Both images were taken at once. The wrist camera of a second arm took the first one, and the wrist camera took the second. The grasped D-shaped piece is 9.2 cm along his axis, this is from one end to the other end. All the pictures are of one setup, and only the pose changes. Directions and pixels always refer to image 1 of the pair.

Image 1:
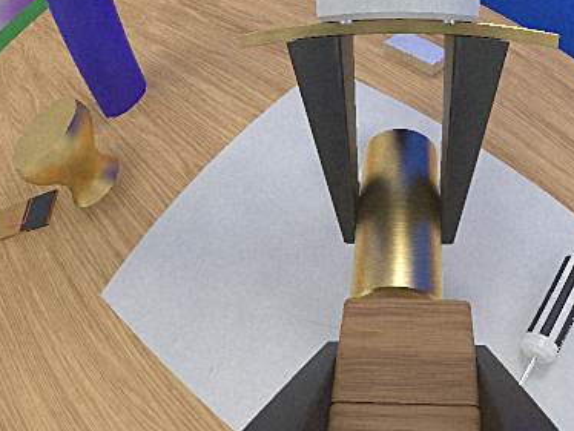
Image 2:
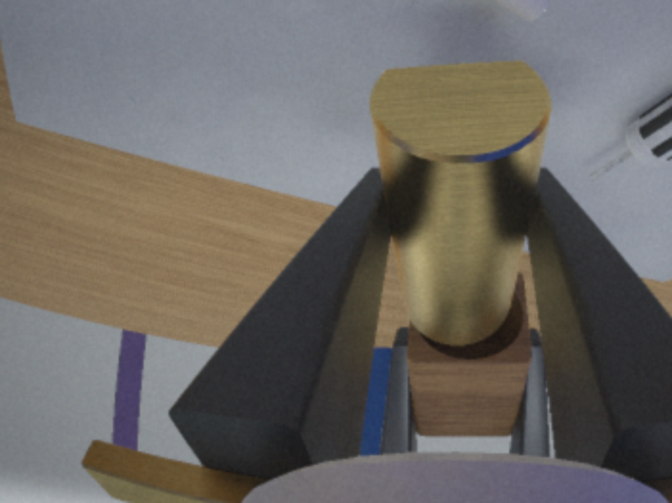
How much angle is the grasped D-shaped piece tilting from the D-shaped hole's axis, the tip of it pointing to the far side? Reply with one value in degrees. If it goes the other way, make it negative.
13.0
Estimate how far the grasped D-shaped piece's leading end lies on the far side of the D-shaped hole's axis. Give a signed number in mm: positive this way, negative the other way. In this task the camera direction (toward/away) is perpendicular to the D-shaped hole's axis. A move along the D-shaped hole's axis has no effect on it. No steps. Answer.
-0.8
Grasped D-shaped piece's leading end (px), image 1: (395, 312)
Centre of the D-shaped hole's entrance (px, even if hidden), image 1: (406, 336)
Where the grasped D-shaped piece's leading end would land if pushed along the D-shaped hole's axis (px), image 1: (394, 334)

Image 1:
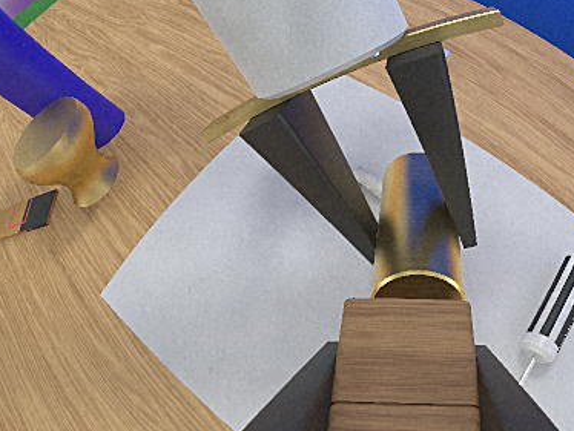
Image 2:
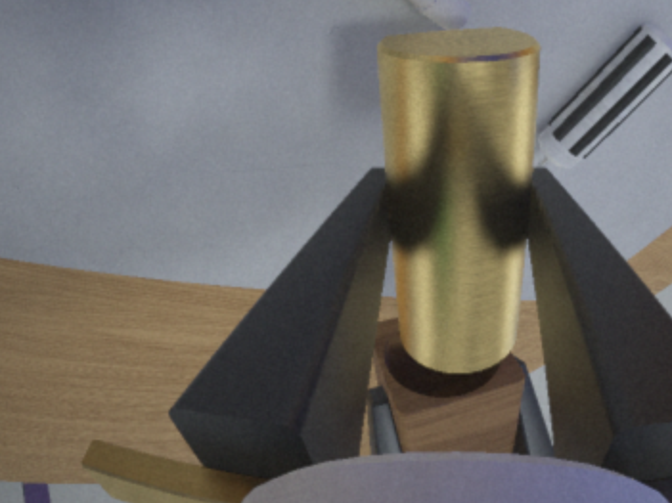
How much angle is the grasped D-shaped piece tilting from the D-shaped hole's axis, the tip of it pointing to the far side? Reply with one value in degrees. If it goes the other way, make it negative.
0.0
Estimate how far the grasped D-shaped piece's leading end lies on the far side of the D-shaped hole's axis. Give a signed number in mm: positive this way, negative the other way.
-3.5
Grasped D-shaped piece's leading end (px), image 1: (418, 306)
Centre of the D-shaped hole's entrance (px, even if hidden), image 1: (406, 336)
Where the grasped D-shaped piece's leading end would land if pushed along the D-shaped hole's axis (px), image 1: (418, 330)
